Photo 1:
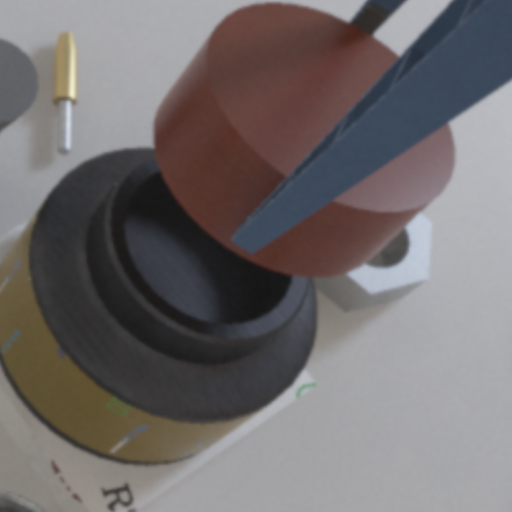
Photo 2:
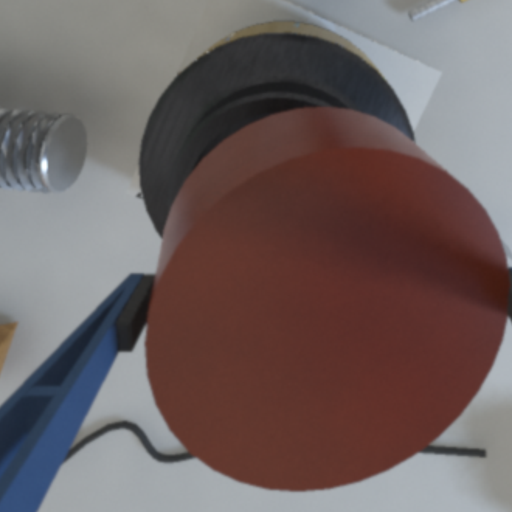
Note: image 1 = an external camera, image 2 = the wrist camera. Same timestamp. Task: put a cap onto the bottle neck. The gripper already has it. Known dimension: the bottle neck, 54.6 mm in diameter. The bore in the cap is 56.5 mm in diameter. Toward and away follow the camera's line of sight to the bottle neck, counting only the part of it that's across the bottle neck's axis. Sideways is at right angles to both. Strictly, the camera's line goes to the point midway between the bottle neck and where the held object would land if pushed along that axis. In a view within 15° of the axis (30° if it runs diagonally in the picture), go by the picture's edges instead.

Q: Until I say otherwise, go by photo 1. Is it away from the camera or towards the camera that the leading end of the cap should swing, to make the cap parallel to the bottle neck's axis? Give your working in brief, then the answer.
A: If it were straight, the cap would be seen about 42° from end-on
It's seen about 51° from end-on
Its back end leans 51 - 42 = 9° away from the camera, so its leading end points towards the camera
=> away
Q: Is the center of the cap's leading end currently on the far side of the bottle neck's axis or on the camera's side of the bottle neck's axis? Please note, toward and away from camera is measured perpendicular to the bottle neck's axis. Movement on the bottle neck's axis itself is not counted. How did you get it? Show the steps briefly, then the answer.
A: Photo 1: leading end at [269, 171], bottle neck at [209, 242]
Photo 2: leading end at [314, 247], bottle neck at [278, 199]
Let g be the gap along the axis, d the offset away from photo 1's camera, and s the offset to the right in photo 1
s ≈ -1.6 mm
In photo 1 it looks 21.7 mm out along the axis: 0.62 g + 0.79 d = 21.7
In photo 2 it looks 8.4 mm across the axis (right is positive): 0.99 d - 0.11 s = 8.4
Solving: g = 24.4 mm, d = 8.3 mm
=> far side
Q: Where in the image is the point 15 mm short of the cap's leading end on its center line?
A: [303, 132]
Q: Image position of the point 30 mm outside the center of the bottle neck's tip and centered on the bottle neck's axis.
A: [266, 184]
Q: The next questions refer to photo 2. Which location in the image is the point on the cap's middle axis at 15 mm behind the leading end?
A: [328, 287]
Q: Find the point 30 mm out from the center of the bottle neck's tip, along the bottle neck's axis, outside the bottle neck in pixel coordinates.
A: [271, 262]
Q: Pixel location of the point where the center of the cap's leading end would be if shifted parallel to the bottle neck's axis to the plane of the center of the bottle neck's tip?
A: [312, 199]
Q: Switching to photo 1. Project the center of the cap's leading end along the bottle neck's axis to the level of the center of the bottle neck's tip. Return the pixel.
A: [223, 219]
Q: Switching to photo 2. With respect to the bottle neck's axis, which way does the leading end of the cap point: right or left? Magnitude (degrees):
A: 9 deg left
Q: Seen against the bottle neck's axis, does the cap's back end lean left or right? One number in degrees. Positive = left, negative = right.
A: -9
